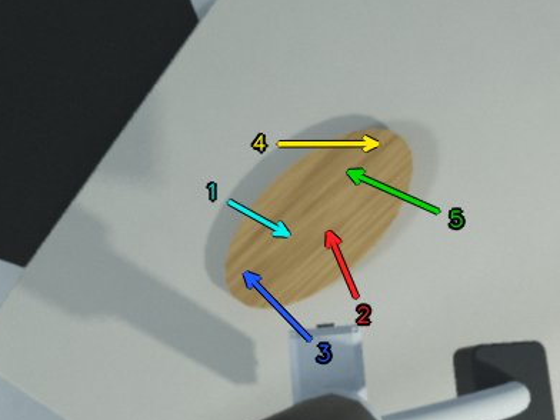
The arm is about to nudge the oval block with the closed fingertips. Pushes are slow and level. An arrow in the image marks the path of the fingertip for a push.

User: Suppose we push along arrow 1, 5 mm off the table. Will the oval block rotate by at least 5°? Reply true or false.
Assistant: true

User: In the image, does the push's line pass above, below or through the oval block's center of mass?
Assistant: Below it

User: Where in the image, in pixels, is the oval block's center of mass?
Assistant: (320, 217)

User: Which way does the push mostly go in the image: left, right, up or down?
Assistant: right

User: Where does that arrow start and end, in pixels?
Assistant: From (230, 202) to (287, 234)
